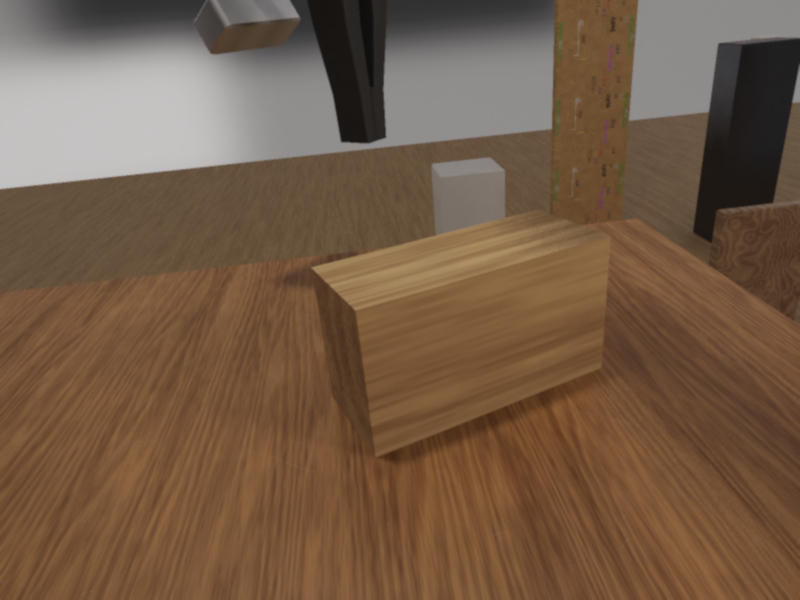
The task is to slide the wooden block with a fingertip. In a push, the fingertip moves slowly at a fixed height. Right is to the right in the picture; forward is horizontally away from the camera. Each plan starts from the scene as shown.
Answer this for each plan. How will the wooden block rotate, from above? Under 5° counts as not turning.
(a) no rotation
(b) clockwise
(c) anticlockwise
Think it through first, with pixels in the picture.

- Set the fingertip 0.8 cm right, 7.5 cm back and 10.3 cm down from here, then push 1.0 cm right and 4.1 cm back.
Center of mass: (464, 320)
Path: (388, 336) to (406, 372)
Looking along the push, its line passes 3.4 cm right of the center of mass.
Pushing on the right turns it counterclockwise.
Answer: c

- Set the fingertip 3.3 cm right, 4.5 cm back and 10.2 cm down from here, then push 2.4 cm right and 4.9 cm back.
Center of mass: (464, 320)
Path: (429, 309) to (476, 344)
Looking along the push, its line passes 1.3 cm left of the center of mass.
Pushing on the left turns it clockwise.
Answer: b

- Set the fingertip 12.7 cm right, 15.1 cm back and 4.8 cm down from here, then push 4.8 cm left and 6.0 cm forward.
Center of mass: (464, 320)
Path: (645, 291) to (512, 251)
Looking along the push, its line passes 3.4 cm right of the center of mass.
Pushing on the right turns it counterclockwise.
Answer: c

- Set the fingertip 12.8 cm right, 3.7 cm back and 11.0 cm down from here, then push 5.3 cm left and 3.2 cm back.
Center of mass: (464, 320)
Path: (573, 302) to (500, 332)
Looking along the push, its line passes 2.2 cm right of the center of mass.
Pushing on the right turns it counterclockwise.
Answer: c

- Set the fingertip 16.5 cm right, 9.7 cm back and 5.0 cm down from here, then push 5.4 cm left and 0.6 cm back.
Center of mass: (464, 320)
Path: (681, 244) to (580, 257)
Looking along the push, its line passes 0.1 cm left of the center of mass.
That leaves almost no lever to turn it.
Answer: a
